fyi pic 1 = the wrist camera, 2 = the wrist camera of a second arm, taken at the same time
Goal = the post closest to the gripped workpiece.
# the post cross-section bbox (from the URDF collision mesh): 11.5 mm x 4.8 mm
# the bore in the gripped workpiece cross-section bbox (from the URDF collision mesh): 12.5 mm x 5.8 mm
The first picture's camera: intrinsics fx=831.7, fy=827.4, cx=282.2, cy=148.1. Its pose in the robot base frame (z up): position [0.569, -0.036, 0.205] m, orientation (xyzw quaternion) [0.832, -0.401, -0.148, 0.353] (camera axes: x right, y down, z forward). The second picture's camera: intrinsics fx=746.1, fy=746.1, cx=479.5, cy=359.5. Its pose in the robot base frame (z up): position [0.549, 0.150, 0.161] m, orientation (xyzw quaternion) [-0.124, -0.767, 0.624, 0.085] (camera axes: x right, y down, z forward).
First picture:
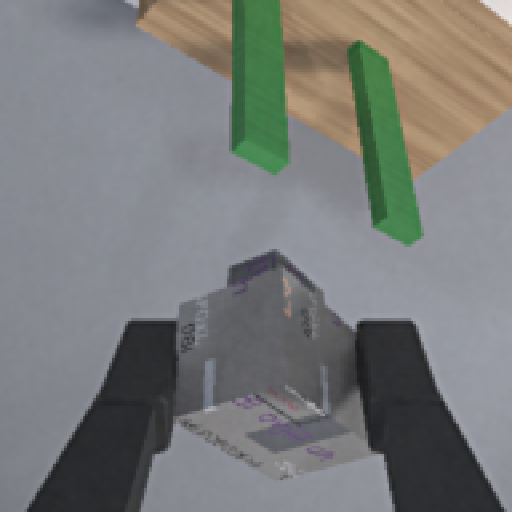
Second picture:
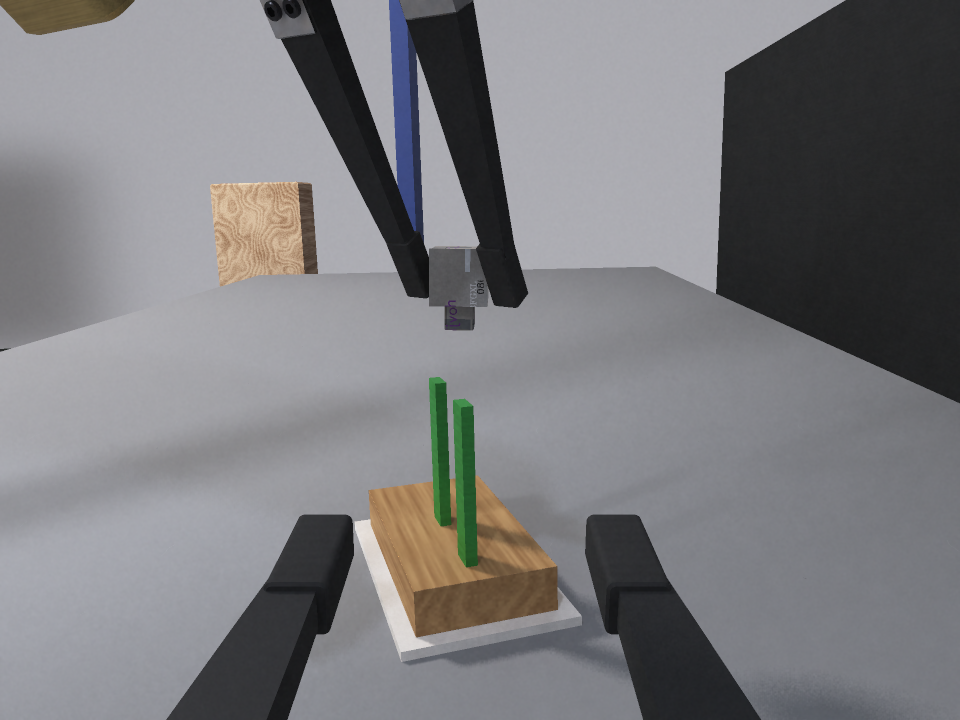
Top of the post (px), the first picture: (260, 157)
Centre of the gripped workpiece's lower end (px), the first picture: (277, 280)
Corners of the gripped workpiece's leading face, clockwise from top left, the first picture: (225, 266), (276, 247), (325, 292), (277, 309)
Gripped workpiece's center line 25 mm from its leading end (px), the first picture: (279, 410)
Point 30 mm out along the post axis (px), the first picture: (263, 277)
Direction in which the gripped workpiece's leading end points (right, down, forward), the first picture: [-0.02, -0.73, 0.68]
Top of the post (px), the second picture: (462, 402)
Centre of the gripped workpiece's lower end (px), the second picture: (460, 327)
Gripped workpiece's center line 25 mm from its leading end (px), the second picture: (460, 260)
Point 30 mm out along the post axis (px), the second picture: (460, 324)
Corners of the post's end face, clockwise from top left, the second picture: (452, 399), (464, 398), (473, 406), (460, 407)
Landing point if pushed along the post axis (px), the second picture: (462, 400)
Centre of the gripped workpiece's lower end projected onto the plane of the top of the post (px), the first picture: (272, 168)
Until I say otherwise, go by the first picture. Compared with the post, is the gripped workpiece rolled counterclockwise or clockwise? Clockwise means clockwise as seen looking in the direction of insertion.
Clockwise
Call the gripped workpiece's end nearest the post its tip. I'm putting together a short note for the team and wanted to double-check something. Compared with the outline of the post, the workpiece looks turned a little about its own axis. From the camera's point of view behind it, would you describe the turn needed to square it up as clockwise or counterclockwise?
Counterclockwise
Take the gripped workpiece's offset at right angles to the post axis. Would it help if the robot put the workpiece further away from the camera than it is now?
No
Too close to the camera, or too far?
Too far.
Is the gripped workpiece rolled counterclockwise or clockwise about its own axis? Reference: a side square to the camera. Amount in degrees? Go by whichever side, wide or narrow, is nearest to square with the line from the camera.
Counterclockwise, 32 deg
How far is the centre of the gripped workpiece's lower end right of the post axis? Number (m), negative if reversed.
0.0024
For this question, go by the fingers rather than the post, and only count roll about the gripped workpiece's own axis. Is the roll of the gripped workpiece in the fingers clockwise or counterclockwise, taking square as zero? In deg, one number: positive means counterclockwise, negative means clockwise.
32
